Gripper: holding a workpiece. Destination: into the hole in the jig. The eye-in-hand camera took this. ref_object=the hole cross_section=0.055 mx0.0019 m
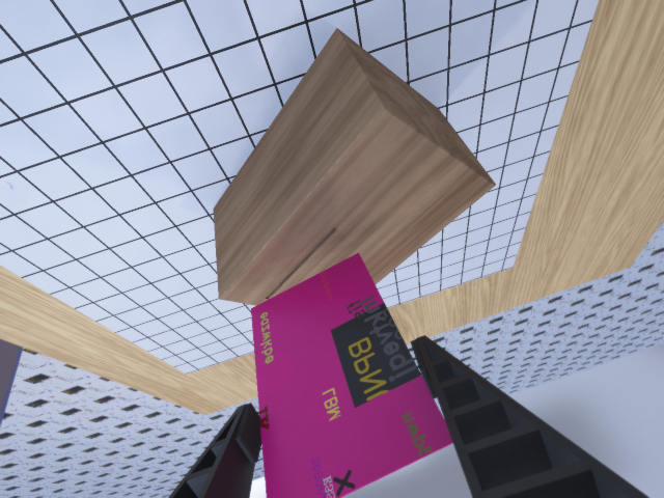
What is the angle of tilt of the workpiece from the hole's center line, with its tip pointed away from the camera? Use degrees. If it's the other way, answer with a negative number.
17
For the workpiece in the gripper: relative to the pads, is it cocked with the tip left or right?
Left
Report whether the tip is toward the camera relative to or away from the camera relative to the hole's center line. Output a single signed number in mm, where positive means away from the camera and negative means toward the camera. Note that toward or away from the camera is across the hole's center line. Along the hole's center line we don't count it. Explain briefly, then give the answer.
Tip at (304, 281), hole at (298, 266)
Gap along the axis ≈ 7.6 mm
Pushed straight in, it lands at (301, 267)
Its miss has a component of 1.7 px away from the camera
Scale that way ≈ 1.29 px/mm
Offset = 1.7 / 1.29 = 1.3 mm
Answer: 1.3
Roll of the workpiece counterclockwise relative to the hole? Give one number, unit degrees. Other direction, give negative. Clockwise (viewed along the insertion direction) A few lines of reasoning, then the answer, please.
Across its tip, its midline runs from (254, 307) to (356, 254)
Matched to the hole, that would run from (275, 321) to (336, 236)
So it's rolled about 31° clockwise
Answer: -31
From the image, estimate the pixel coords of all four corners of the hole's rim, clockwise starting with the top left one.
(333, 228), (336, 229), (269, 298), (265, 298)
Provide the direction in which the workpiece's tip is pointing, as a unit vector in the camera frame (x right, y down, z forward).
[-0.24, -0.54, 0.81]
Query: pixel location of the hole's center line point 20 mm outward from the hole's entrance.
(307, 304)
